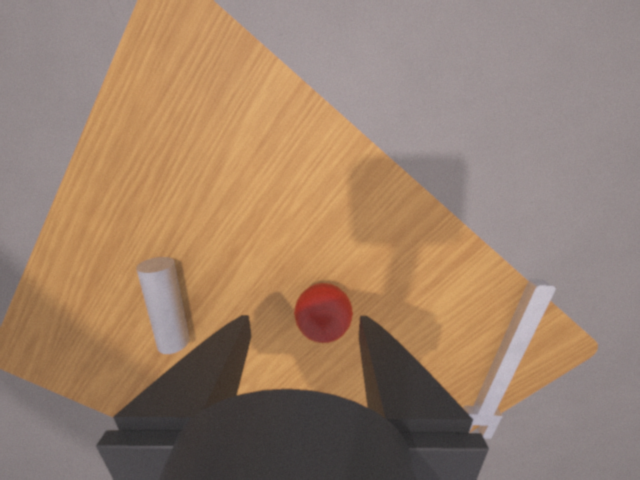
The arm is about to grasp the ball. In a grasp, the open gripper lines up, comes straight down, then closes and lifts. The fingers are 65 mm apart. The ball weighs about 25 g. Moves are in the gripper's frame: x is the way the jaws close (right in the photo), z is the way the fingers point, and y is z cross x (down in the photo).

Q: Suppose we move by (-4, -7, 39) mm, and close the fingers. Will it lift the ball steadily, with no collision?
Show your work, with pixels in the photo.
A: Open fingertips: (256, 281) and (347, 281)
Their height above the table: 20 mm
Way in: clear.
The fingers overlap it by 15 mm from their tips.
They only catch its edge, so the first finger pushes it aside.
Answer: No.

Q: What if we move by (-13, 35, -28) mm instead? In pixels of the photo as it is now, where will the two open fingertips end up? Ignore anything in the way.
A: (221, 409) and (337, 410)

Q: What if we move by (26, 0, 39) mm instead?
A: (299, 289) and (389, 289)

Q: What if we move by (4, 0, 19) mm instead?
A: (263, 305) and (361, 306)
